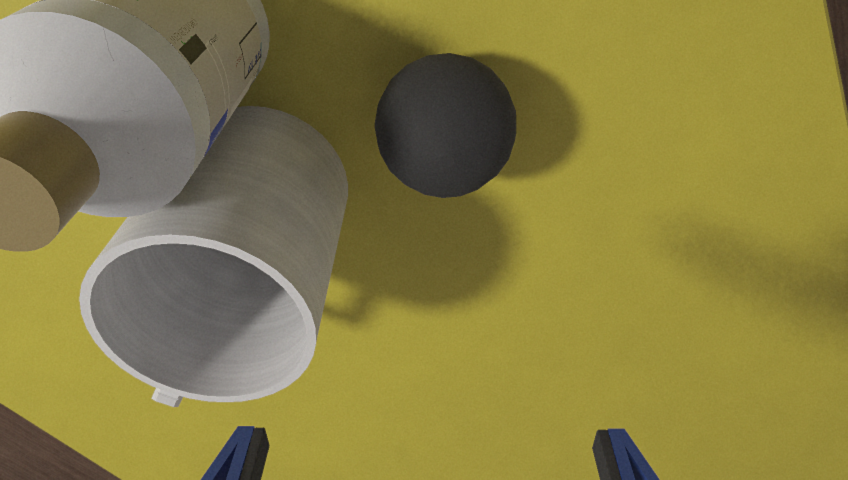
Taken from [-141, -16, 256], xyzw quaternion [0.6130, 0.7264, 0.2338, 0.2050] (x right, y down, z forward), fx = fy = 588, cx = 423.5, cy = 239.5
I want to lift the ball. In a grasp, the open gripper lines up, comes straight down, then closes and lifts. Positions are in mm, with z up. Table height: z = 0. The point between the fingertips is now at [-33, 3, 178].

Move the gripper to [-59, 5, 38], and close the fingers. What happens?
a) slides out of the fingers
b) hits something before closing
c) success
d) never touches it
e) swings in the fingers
a

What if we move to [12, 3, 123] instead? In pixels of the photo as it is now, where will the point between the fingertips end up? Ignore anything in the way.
[408, 375]

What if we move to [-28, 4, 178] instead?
[431, 449]

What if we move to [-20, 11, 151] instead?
[451, 382]

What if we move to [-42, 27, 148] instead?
[528, 323]
